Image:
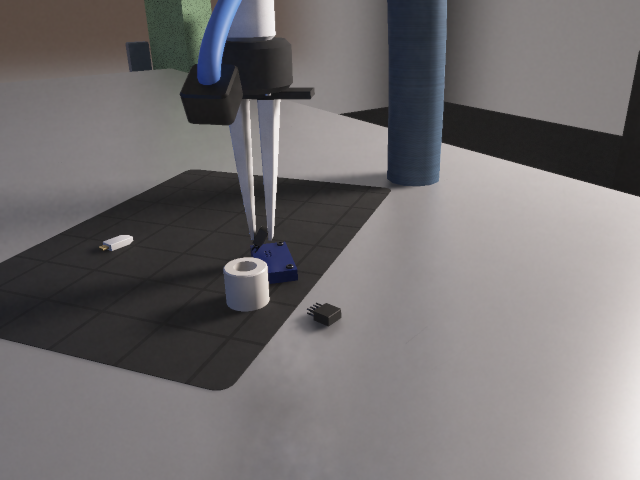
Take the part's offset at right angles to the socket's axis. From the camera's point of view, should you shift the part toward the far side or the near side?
The near side
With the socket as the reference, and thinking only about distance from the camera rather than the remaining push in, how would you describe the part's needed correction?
Closer to the camera
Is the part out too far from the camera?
Yes
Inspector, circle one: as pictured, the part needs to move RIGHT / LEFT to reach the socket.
Right
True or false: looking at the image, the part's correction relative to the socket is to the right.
True
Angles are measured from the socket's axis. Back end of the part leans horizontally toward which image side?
Right
